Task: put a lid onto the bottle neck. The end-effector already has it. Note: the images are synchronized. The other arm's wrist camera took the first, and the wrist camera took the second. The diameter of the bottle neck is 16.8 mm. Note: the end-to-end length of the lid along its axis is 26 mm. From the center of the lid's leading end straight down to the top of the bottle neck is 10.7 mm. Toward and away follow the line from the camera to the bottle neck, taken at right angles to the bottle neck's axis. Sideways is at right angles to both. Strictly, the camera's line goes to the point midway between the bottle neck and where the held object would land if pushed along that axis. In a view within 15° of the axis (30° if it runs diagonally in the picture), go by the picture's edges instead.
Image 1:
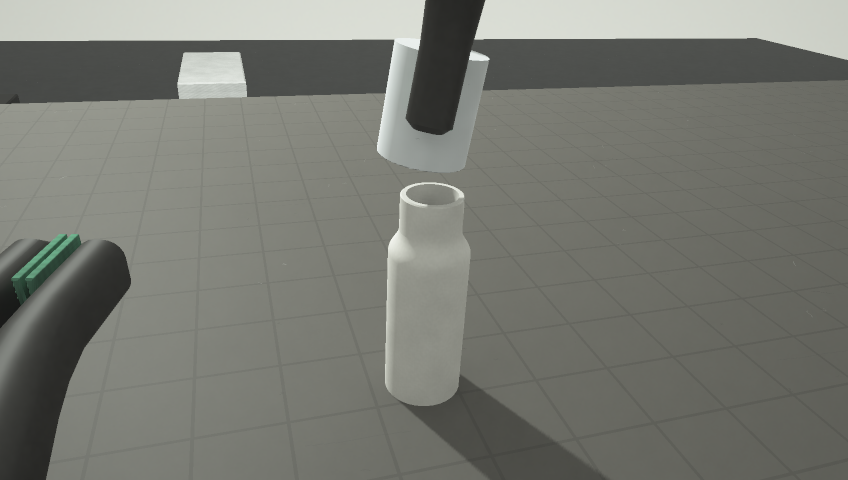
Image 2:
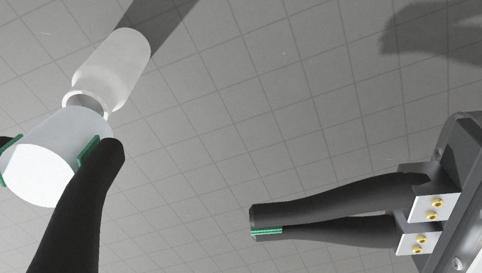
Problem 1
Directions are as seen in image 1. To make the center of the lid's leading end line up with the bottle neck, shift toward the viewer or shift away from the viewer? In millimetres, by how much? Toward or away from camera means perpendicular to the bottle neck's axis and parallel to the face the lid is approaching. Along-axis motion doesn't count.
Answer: away, 2.3 mm
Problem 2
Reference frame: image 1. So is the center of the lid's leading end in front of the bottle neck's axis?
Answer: yes
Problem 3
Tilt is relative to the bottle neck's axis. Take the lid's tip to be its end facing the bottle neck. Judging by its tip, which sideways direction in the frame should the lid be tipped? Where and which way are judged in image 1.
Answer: Right
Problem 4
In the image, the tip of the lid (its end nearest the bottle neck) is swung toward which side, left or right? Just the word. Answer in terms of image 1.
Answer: left
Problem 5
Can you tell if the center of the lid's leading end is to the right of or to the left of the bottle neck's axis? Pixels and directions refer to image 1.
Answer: left
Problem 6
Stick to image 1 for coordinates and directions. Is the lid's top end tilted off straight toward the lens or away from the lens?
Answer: Away from the lens, 3 degrees.
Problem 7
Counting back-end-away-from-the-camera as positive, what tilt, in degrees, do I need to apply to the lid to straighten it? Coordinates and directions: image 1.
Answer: -3 degrees
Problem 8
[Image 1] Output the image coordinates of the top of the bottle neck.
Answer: (432, 194)
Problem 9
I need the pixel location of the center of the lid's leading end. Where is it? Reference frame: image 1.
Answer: (420, 157)
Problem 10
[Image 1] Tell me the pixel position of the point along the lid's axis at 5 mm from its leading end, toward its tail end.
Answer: (424, 137)
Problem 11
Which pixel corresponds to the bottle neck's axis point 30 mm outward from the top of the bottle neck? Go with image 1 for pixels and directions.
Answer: (439, 77)
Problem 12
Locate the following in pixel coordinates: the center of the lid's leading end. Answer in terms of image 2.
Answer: (83, 133)
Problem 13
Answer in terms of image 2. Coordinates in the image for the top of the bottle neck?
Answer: (85, 109)
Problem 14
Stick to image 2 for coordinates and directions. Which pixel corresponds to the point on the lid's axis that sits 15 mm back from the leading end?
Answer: (60, 156)
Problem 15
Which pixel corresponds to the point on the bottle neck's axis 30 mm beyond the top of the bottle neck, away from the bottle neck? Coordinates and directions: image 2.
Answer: (47, 162)
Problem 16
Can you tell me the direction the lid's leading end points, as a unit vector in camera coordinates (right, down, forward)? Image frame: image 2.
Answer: [0.05, -0.48, 0.87]
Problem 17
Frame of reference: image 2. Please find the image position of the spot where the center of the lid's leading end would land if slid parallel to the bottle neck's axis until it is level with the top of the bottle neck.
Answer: (94, 117)
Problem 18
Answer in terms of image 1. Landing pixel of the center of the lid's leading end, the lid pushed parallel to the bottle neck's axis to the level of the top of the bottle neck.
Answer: (419, 197)
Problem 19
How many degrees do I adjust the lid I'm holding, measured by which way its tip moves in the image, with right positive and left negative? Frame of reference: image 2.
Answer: -8°
